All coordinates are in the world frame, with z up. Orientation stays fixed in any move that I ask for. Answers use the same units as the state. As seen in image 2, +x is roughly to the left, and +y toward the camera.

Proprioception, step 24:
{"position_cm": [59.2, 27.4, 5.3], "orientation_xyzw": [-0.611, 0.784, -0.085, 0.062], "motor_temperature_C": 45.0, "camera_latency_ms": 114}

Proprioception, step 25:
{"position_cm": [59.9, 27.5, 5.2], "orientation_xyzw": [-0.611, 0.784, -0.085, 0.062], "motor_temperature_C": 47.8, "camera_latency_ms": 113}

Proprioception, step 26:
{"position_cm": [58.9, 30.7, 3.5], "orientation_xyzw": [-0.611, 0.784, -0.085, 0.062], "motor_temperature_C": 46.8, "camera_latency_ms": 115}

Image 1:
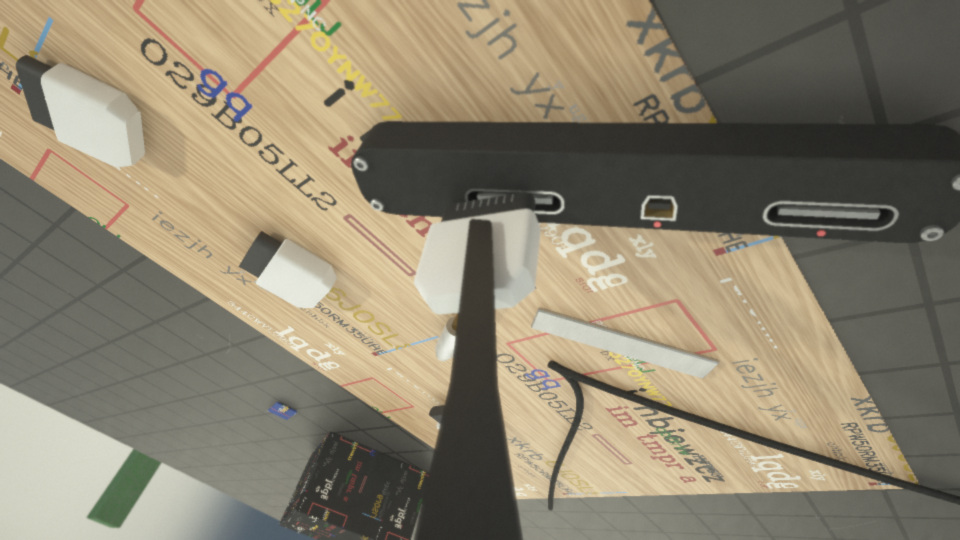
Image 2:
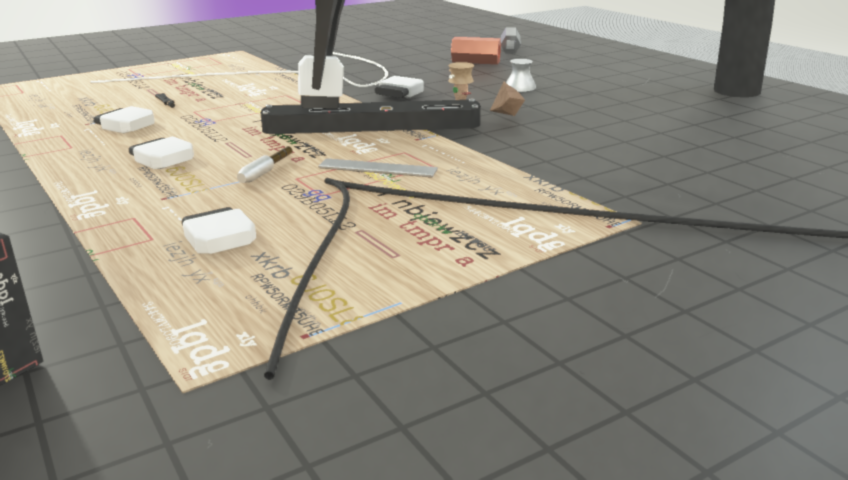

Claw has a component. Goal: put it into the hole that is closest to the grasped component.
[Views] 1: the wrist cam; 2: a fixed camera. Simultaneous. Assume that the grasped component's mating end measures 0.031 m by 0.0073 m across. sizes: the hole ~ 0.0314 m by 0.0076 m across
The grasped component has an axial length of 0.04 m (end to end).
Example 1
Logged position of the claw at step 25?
[59.9, 27.5, 5.2]
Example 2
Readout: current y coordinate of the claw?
30.7
